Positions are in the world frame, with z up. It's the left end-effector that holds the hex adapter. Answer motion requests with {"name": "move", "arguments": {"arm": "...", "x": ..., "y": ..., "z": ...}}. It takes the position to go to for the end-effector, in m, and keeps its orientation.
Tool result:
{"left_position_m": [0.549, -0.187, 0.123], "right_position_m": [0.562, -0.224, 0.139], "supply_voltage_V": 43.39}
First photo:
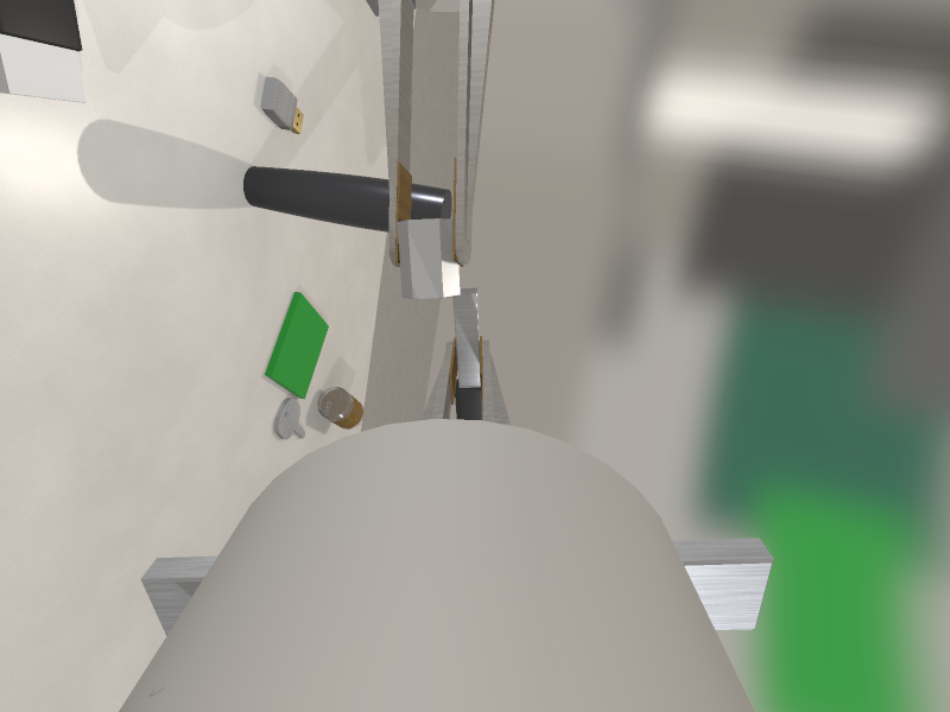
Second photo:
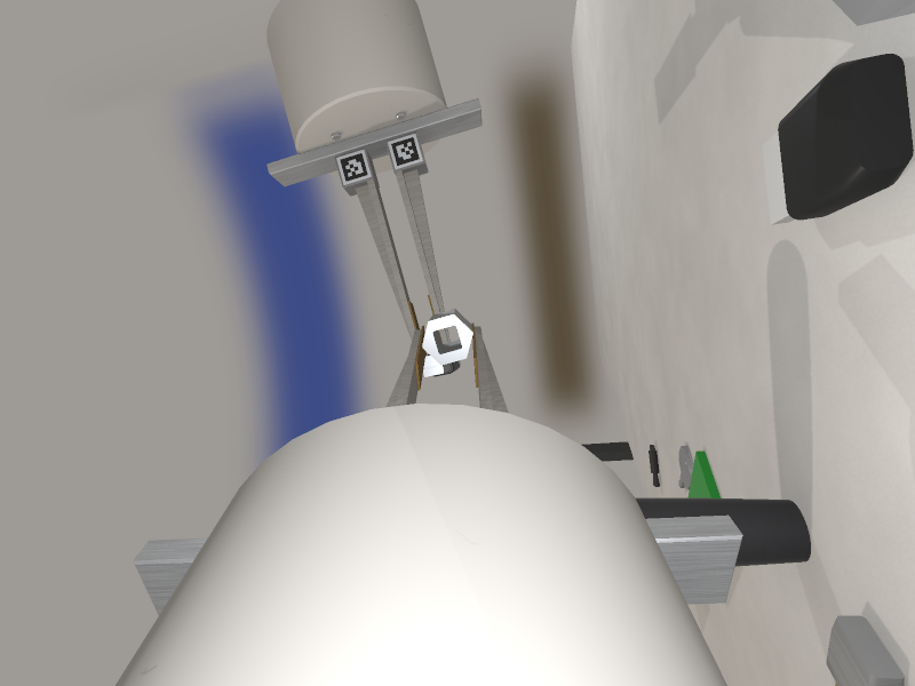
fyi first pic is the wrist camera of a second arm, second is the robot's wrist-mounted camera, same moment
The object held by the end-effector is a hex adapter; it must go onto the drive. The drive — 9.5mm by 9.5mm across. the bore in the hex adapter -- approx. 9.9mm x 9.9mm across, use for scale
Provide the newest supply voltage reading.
43.39 V
